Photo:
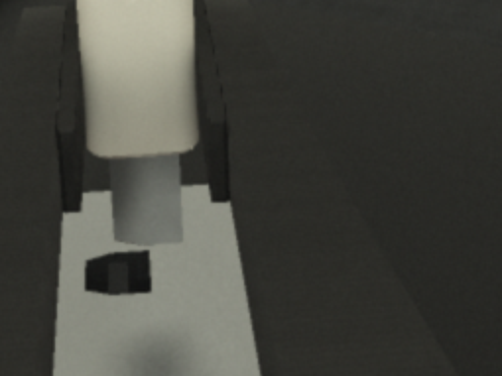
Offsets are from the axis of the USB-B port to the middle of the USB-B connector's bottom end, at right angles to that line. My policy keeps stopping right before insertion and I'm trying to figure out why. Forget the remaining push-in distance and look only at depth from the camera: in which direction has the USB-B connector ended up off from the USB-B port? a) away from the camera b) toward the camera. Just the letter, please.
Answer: b
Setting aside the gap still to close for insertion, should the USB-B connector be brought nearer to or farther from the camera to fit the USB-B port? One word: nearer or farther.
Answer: farther
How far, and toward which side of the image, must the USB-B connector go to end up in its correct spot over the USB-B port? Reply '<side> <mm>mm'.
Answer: left 3.6mm
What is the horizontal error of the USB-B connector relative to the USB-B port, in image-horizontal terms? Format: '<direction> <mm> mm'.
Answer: right 3.6 mm
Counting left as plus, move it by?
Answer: 3.6 mm
